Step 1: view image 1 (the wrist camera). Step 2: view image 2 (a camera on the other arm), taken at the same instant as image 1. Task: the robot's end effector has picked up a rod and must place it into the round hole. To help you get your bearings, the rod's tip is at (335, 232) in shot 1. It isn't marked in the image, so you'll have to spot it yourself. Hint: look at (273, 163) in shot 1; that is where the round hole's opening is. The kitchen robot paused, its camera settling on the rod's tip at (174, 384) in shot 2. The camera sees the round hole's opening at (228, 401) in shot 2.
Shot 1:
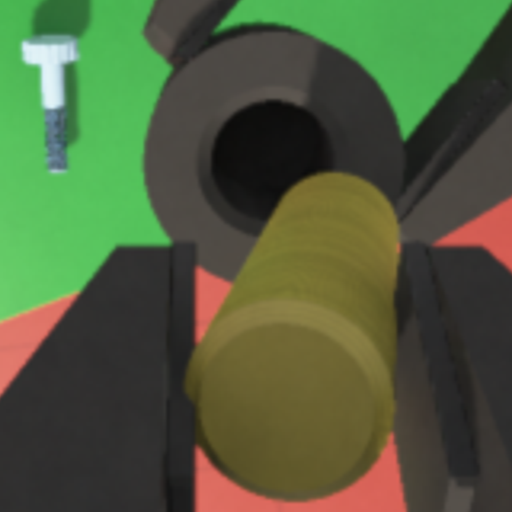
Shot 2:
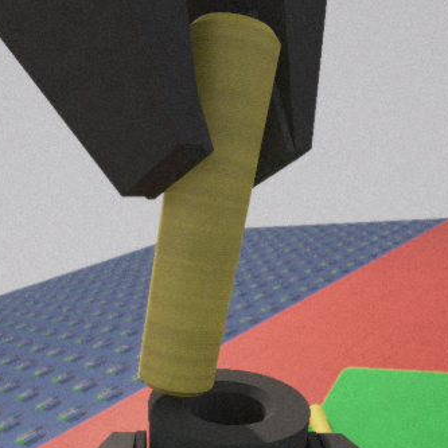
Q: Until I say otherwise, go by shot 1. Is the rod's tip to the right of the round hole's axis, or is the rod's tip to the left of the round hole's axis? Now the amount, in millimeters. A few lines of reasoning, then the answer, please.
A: Tip at (335, 232), round hole at (273, 163)
Gap along the axis ≈ 2.4 mm
Pushed straight in, it lands at (332, 228)
Its miss has a component of 60.7 px to the right
Scale that way ≈ 8.96 px/mm
Offset = 60.7 / 8.96 = 6.8 mm
Answer: right, 6.8 mm
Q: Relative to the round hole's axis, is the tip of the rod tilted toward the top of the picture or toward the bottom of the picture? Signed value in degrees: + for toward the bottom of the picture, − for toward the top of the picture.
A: 0
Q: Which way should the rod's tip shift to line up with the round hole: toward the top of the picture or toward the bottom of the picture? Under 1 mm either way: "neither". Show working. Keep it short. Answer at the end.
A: Tip at (335, 232), round hole at (273, 163)
Gap along the axis ≈ 2.4 mm
Pushed straight in, it lands at (332, 228)
Its miss has a component of 64.6 px toward the bottom of the picture
Scale that way ≈ 8.8 px/mm
Offset = 64.6 / 8.8 = 7.3 mm
Answer: up
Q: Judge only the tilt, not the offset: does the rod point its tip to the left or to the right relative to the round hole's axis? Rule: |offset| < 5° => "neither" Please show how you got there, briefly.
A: Tip at (335, 232)
50 mm back along its center line: (292, 383)
If it were straight, that would be at (421, 393)
The difference has a component of 127.2 px to the left
At about 14.87 px/mm, that's 127.2 / 14.87 = 8.6 mm
Its back end leans asin(8.6 / 50) = 10° that way, so its tip points to the right
Answer: right
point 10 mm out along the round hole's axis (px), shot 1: (279, 178)
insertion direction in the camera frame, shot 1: [0.02, -0.14, 0.99]
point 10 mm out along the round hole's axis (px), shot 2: (232, 349)
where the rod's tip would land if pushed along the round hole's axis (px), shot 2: (174, 396)
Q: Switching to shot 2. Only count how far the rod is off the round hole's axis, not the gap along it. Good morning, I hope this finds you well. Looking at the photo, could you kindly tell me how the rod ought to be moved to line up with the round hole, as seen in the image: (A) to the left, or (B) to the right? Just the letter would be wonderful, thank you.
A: B
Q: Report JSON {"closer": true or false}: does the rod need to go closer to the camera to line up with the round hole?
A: {"closer": true}
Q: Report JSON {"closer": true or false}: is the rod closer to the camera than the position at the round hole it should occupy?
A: {"closer": false}
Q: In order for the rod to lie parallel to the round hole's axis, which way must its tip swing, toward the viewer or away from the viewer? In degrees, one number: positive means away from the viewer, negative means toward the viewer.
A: 6
